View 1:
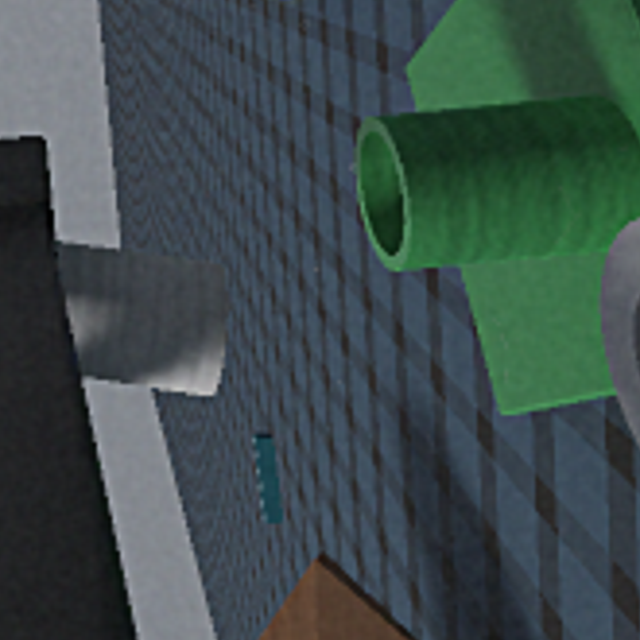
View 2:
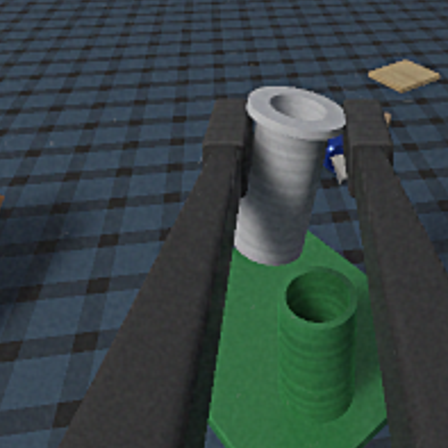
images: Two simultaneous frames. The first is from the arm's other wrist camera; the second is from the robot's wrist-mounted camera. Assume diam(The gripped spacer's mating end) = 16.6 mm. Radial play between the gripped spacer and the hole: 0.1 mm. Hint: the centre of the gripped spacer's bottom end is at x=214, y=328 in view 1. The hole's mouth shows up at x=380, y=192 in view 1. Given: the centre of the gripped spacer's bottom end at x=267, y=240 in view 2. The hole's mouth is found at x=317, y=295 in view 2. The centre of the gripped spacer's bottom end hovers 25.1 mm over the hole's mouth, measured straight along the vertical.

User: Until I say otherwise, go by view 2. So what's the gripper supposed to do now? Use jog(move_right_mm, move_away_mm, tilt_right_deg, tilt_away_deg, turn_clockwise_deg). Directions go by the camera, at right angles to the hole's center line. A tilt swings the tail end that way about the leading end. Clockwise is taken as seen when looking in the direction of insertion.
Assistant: jog(12.2, 9.9, -12, -5, 0)
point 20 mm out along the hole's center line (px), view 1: x=233, y=206
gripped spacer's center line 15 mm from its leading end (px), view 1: x=100, y=312
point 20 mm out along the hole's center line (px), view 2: x=318, y=230
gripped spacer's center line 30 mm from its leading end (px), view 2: x=294, y=121
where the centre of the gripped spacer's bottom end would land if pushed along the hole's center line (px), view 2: x=269, y=328
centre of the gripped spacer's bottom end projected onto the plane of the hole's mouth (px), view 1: x=409, y=311
